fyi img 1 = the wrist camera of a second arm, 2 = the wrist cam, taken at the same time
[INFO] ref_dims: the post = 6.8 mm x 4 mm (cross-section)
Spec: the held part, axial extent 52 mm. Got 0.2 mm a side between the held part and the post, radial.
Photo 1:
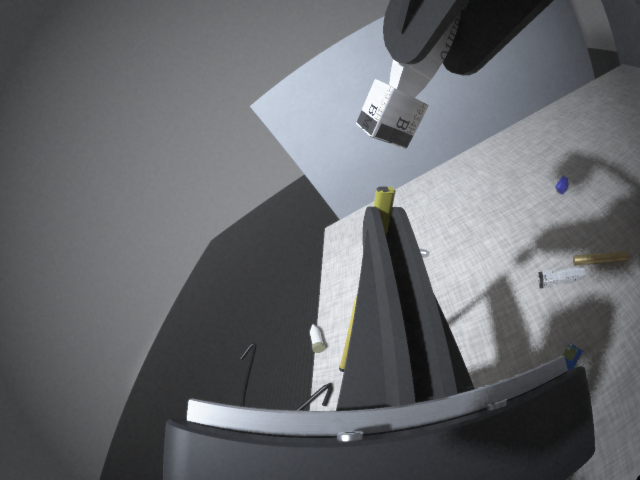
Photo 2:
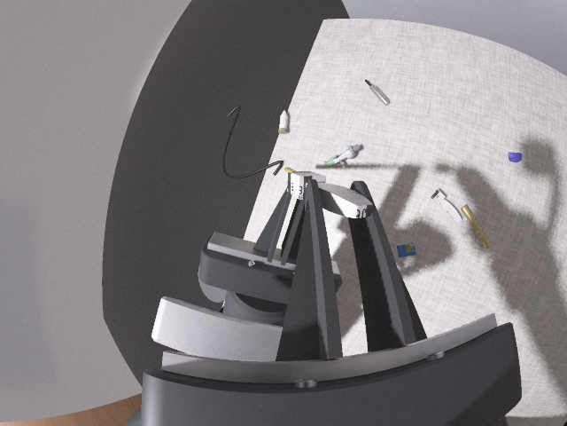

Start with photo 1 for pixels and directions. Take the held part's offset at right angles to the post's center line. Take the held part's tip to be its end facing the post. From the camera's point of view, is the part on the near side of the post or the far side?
The near side.

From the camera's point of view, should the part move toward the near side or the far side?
Toward the far side.

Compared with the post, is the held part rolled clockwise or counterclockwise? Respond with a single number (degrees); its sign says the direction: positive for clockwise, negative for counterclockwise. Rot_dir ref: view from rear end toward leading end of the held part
-15

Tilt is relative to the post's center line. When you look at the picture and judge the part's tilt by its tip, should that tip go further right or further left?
The tip should go further right.

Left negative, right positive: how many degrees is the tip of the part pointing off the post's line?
-18°

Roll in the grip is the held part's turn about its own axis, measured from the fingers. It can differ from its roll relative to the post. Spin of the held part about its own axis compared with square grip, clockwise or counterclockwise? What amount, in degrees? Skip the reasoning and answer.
Clockwise, 1°

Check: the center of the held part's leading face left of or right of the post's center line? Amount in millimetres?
Left, 4 mm

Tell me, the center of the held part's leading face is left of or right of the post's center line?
Left
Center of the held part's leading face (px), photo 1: (381, 136)
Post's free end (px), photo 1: (386, 188)
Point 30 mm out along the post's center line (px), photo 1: (398, 99)
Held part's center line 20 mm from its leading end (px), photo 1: (409, 76)
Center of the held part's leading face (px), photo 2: (299, 181)
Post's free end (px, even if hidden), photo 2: (303, 179)
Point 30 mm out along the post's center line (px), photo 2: (311, 185)
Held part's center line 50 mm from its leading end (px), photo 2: (360, 209)
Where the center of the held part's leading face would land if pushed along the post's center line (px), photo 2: (296, 178)
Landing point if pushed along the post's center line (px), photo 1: (374, 188)
